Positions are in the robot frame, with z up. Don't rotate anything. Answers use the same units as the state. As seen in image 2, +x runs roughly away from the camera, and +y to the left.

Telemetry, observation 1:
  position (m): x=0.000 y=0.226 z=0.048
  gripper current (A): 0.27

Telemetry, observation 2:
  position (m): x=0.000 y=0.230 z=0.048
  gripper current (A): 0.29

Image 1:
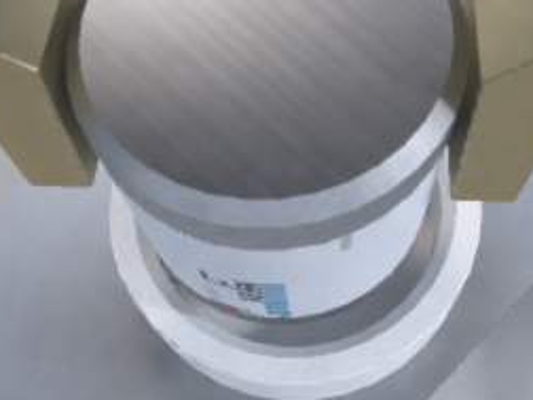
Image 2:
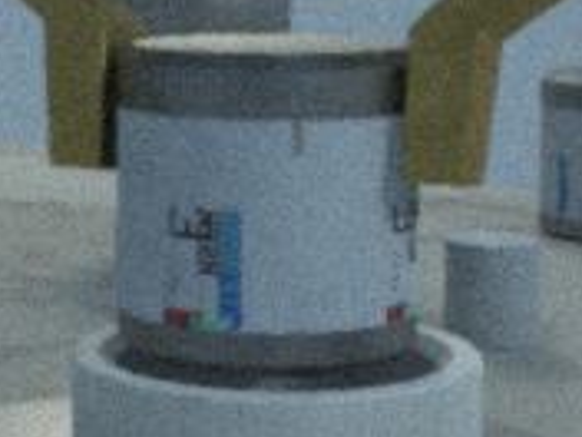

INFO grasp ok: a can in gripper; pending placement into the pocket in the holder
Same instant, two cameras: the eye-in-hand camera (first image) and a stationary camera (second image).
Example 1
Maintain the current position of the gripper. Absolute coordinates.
x=0.000 y=0.230 z=0.048
